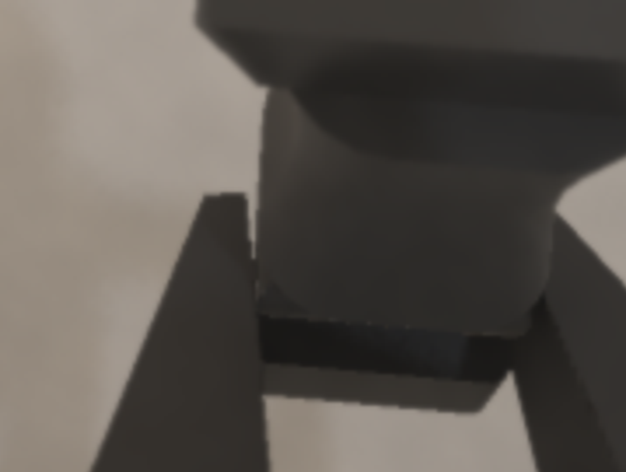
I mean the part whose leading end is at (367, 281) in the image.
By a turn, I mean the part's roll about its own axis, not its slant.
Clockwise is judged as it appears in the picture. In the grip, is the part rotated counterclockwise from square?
no
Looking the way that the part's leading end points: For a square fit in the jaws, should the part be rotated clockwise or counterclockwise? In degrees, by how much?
5° counterclockwise
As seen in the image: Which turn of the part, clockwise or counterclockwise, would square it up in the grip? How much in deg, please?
5° counterclockwise
